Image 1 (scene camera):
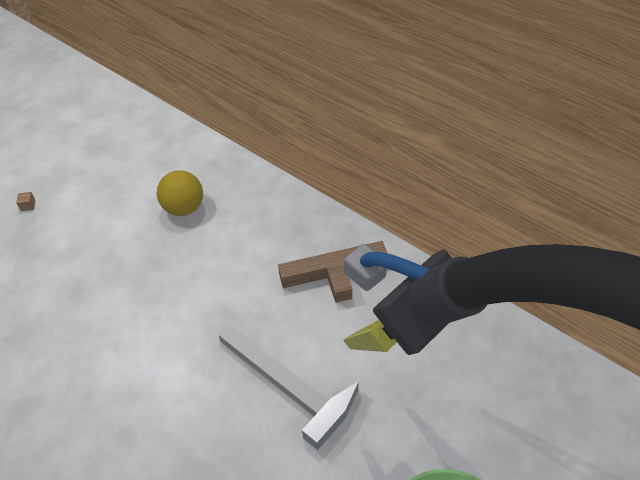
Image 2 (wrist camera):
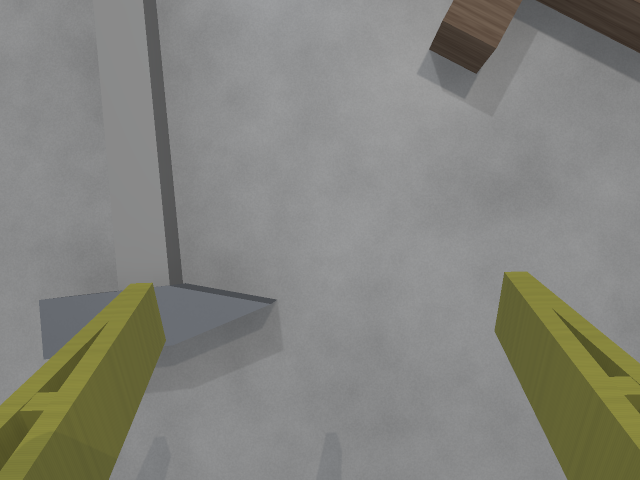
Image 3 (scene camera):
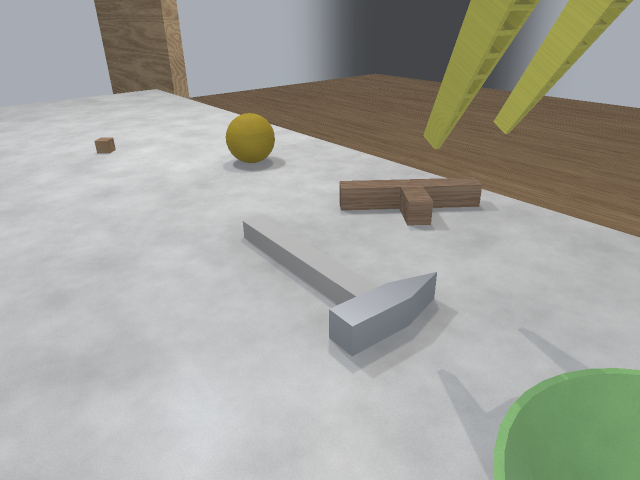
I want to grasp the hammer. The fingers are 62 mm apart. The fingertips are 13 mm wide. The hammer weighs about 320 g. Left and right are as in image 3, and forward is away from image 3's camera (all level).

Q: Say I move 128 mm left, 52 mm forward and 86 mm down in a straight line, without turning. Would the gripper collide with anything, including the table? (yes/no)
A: no
